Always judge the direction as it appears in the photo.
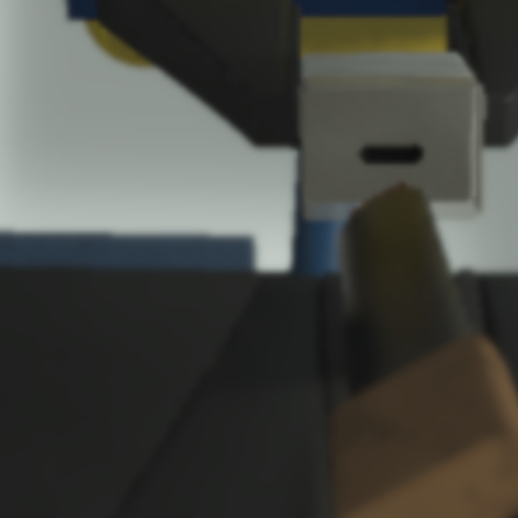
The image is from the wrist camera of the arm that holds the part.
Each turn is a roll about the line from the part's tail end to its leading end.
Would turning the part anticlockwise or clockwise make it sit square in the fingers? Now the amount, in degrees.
31° clockwise
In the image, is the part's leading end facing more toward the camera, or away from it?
Away
